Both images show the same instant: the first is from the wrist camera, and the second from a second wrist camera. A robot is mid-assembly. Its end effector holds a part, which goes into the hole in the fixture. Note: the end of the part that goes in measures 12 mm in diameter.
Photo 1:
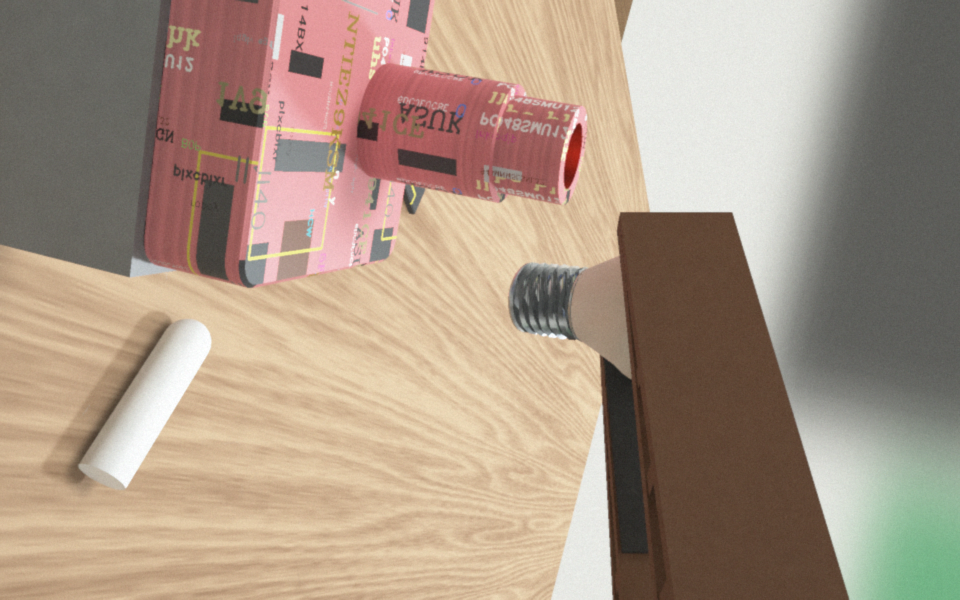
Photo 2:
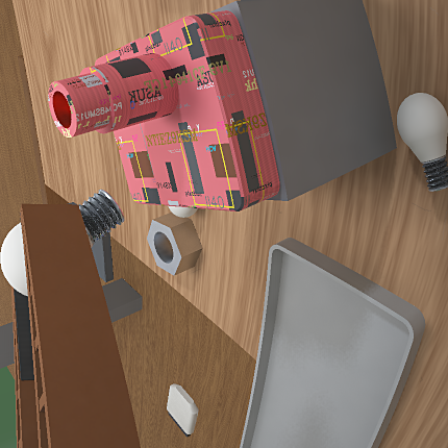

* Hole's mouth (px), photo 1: (573, 156)
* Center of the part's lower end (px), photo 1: (526, 297)
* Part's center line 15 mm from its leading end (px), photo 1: (607, 306)
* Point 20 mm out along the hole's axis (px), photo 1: (676, 175)
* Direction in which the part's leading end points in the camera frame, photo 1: [-0.81, -0.10, 0.58]
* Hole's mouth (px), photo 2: (61, 109)
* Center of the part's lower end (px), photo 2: (112, 205)
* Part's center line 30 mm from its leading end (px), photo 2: (29, 265)
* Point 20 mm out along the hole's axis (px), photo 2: (6, 125)
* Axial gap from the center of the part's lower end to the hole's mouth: 3.4 mm
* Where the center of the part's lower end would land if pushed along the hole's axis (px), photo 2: (122, 201)
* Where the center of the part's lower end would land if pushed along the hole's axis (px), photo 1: (506, 292)

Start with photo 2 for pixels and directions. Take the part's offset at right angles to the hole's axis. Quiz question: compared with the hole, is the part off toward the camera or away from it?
Toward it

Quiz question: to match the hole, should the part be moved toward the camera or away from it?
Away from it

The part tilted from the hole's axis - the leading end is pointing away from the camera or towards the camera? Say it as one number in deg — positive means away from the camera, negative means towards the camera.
-10.2

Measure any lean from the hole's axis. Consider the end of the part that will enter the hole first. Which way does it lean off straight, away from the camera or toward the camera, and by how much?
Toward the camera, 10.2°

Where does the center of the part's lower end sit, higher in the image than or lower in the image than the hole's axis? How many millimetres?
Lower, 32.5 mm

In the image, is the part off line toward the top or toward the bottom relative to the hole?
Toward the bottom

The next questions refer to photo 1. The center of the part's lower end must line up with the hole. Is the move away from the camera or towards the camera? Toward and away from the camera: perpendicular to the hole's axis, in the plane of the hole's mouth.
Away

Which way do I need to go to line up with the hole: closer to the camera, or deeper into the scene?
Deeper into the scene.
